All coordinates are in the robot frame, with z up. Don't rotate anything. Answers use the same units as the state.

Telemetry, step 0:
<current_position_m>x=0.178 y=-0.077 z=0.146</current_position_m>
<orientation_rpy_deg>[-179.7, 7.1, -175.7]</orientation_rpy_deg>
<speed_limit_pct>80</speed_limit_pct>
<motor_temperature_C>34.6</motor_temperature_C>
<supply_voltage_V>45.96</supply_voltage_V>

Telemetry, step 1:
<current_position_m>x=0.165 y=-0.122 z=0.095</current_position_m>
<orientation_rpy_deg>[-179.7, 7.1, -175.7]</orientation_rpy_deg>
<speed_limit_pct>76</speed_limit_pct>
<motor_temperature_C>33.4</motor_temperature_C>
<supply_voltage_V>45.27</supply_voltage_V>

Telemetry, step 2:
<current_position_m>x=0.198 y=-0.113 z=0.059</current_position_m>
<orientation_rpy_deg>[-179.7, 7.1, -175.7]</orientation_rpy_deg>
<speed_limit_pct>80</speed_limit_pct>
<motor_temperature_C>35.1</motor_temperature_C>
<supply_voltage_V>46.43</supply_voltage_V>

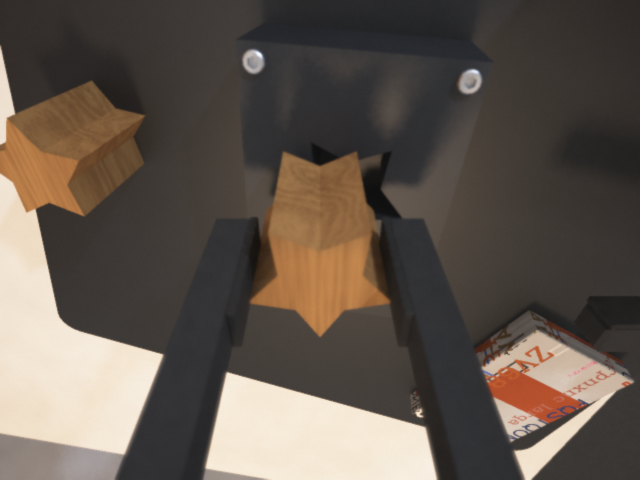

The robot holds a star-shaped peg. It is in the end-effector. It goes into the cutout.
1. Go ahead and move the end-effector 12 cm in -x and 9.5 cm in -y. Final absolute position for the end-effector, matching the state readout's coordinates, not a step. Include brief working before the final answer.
Now at x=0.198 y=-0.113 z=0.059
Move by x=-0.120 y=-0.095 z=0.000
x: 0.198 - 0.120 = 0.078
y: -0.113 - 0.095 = -0.208
z: 0.059 + 0.000 = 0.059
=> x=0.078 y=-0.208 z=0.059
